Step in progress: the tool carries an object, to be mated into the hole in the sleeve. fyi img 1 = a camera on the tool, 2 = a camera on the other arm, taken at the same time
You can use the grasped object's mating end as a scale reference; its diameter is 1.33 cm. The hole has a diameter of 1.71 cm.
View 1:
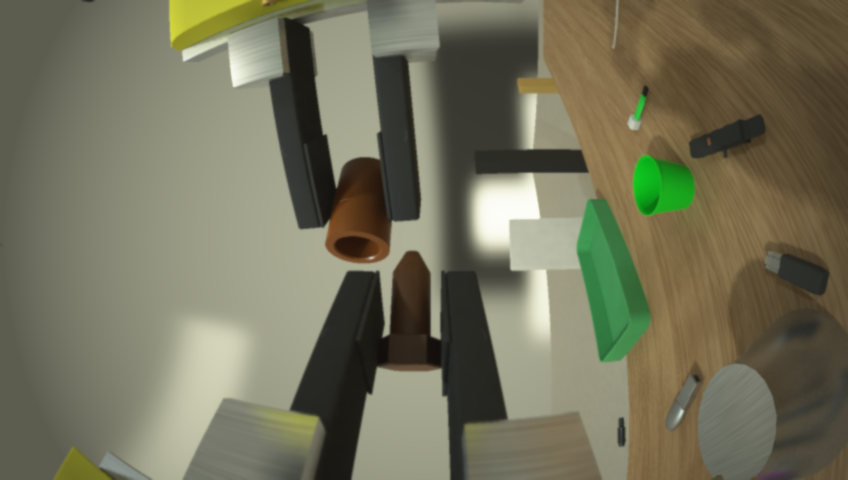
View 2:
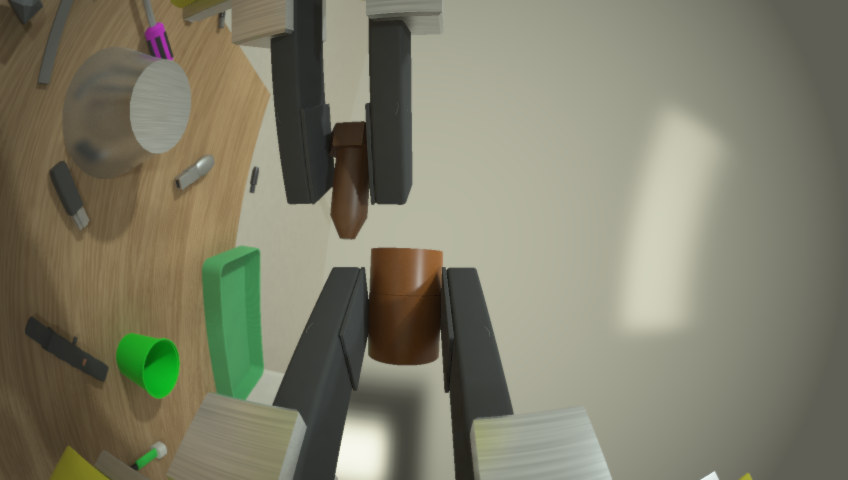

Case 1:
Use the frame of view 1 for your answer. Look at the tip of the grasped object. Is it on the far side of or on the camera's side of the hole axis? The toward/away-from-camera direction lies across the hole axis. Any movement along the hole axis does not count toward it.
Camera's side
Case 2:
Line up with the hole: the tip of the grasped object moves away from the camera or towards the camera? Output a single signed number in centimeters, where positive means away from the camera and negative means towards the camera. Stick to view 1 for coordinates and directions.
+0.55
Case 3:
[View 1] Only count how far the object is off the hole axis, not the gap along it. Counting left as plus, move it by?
20.3 mm
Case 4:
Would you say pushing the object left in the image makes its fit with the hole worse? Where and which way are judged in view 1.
No
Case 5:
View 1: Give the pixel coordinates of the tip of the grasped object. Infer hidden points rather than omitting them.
[412, 253]
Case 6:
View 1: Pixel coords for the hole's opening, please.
[357, 248]
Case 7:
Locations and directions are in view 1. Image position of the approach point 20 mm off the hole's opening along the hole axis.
[351, 299]
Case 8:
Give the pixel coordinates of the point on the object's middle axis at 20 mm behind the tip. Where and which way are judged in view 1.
[410, 307]
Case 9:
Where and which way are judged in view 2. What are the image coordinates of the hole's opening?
[407, 250]
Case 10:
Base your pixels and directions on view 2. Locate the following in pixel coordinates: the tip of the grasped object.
[347, 238]
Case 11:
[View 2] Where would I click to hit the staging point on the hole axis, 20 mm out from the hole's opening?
[409, 193]
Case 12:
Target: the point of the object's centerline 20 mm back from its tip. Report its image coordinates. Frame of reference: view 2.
[351, 183]
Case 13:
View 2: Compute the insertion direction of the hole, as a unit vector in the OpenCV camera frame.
[-0.04, 0.99, -0.10]
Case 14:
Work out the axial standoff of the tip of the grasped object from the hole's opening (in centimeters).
0.32
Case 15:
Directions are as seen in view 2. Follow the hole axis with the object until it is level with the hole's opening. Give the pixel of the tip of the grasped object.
[346, 247]
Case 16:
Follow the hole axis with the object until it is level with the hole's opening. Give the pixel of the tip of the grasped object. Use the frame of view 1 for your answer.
[412, 246]
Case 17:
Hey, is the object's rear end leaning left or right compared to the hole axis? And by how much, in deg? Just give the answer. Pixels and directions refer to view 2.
0°
